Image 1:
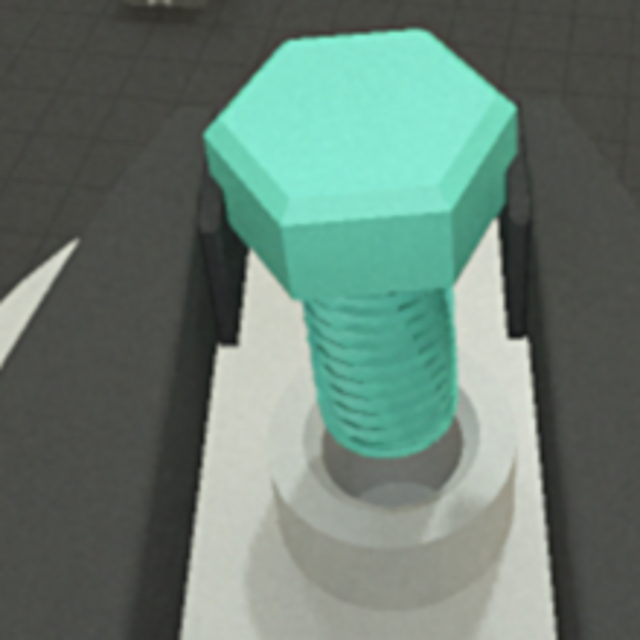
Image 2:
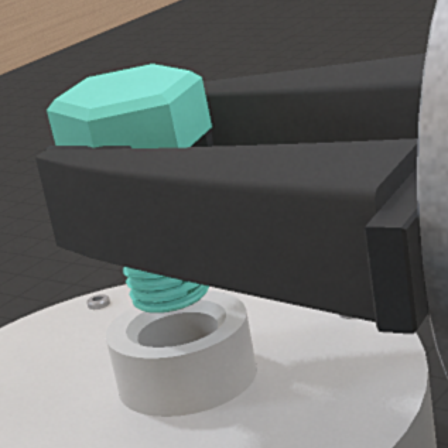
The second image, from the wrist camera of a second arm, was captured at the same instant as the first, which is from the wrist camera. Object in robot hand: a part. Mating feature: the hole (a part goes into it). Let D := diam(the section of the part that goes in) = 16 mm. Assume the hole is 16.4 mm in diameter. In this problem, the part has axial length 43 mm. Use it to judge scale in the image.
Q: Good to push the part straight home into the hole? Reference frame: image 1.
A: Yes. It's lined up and straight, so push it straight in.
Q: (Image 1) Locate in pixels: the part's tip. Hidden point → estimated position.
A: (389, 401)
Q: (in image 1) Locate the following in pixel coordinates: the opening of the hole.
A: (391, 433)
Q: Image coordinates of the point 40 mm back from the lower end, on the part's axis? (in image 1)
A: (361, 134)
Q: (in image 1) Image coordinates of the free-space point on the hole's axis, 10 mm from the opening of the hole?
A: (387, 378)
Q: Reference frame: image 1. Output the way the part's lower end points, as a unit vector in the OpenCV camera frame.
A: [0.04, 0.78, 0.62]
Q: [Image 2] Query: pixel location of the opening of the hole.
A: (176, 322)
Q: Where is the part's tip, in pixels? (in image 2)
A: (170, 295)
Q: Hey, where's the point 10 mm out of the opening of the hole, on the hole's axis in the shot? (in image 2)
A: (166, 277)
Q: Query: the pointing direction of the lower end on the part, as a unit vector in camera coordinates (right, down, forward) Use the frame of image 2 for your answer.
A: [0.17, 0.89, 0.42]
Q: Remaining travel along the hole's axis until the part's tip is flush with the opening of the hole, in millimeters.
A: 6.1 mm
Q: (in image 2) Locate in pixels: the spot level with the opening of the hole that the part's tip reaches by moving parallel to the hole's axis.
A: (176, 322)
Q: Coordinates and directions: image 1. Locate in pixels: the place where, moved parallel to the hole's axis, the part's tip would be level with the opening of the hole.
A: (391, 434)
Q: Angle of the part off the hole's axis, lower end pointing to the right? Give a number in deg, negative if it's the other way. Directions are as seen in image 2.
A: 1
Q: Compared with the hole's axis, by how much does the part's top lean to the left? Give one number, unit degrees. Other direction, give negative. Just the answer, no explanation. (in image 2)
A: 1
